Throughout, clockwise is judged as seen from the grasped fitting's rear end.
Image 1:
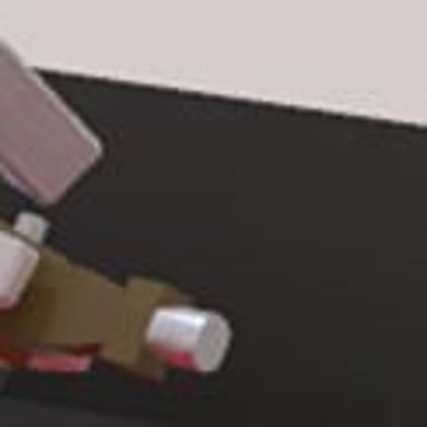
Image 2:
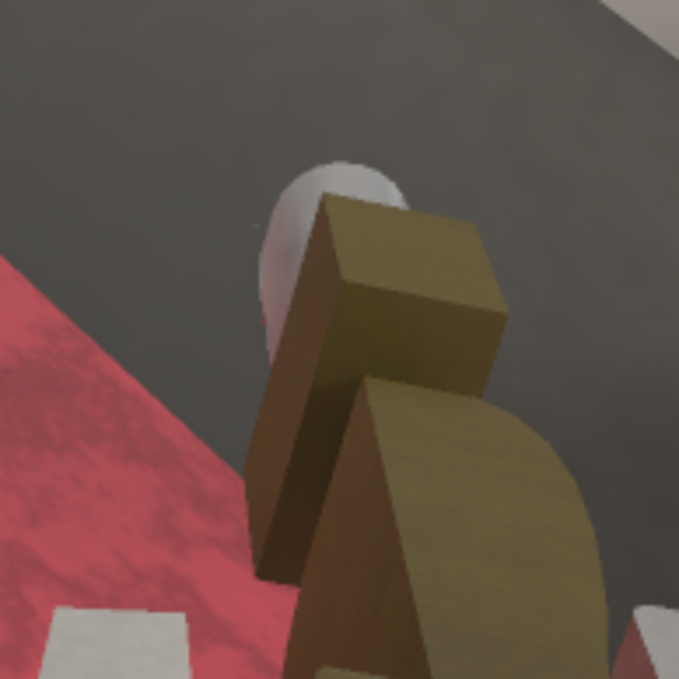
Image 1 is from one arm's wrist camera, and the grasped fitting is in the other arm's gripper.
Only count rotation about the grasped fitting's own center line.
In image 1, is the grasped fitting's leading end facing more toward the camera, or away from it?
Toward
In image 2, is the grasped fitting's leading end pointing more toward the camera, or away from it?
Away
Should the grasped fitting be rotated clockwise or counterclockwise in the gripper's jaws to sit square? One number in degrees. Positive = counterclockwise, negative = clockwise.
9
